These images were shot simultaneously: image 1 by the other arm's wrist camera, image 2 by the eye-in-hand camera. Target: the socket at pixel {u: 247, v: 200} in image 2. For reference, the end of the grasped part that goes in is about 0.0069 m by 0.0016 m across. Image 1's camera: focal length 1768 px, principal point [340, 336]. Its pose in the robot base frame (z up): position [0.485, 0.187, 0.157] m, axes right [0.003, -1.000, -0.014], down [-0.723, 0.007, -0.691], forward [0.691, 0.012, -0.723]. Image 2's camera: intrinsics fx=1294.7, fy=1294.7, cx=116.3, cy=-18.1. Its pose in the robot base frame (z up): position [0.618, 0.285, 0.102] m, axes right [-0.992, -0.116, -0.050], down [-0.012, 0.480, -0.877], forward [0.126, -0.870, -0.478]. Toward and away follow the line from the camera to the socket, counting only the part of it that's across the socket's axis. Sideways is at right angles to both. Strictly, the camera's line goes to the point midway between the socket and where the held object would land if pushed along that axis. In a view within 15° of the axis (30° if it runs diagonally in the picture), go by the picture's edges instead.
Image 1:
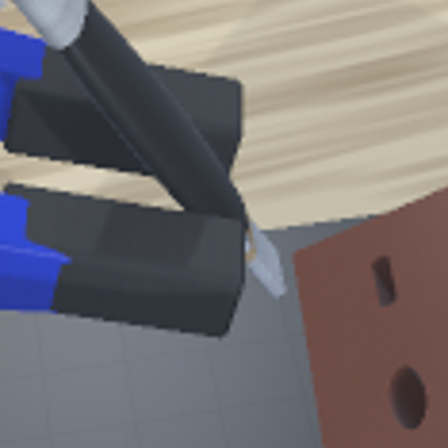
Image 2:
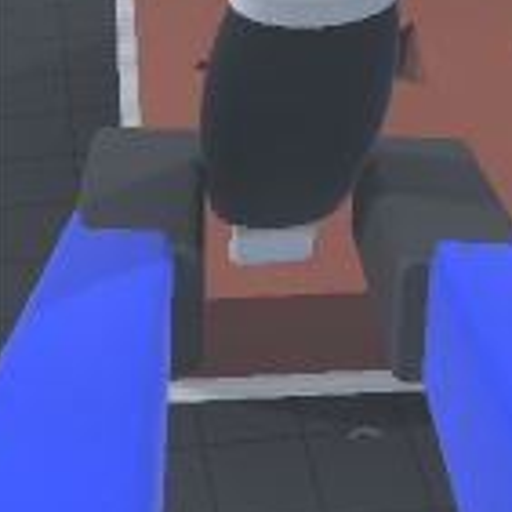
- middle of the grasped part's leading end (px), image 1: [275, 274]
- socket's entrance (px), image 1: [383, 280]
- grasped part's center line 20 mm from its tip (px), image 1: [177, 153]
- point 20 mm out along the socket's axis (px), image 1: [304, 158]
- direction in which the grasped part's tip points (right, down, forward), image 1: [0.45, 0.57, 0.69]
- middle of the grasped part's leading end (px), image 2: [269, 253]
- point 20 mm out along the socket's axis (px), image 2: [257, 87]
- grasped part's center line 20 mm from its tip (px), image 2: [288, 146]
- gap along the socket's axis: 7.8 mm
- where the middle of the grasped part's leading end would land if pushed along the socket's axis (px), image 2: [265, 291]
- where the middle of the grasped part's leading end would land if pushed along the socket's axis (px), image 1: [306, 317]

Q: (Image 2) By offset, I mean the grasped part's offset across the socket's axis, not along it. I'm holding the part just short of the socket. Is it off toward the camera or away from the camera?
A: It's off toward the camera.

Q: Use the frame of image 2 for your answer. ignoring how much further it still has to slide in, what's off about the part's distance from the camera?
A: it's too close

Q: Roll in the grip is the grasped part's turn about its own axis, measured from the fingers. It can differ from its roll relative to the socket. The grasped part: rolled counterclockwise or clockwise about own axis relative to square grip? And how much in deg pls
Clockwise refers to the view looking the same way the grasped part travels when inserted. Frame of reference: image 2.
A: 8° counterclockwise

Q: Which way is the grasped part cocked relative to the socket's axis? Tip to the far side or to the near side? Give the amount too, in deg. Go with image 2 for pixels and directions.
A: 2° to the far side

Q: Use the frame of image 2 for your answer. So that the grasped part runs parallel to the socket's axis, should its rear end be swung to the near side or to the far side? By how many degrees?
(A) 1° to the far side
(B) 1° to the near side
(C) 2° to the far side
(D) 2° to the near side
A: C

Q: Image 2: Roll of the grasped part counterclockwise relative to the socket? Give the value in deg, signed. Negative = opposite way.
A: 2

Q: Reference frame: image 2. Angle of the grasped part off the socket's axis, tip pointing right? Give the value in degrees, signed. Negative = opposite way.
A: -1

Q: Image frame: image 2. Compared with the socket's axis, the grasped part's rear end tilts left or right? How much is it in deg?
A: 1° right

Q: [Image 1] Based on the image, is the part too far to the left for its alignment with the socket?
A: Yes

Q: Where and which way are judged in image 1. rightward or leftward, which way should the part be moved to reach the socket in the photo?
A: rightward
